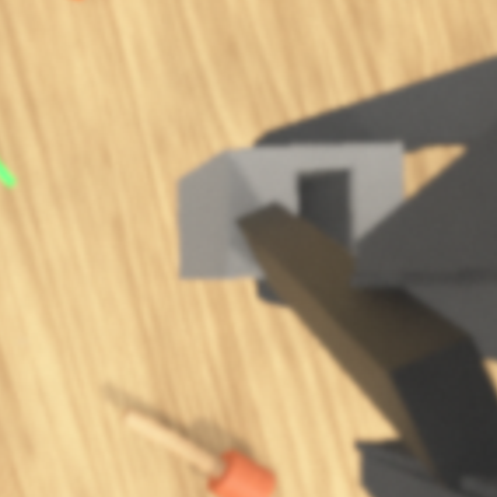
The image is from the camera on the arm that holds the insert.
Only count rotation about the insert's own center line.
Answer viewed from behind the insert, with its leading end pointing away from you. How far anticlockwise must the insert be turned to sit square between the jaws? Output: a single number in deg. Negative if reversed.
-27
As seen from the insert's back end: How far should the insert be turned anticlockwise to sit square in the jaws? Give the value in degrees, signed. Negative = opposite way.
-27
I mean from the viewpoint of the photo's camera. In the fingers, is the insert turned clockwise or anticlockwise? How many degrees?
Anticlockwise, 27°
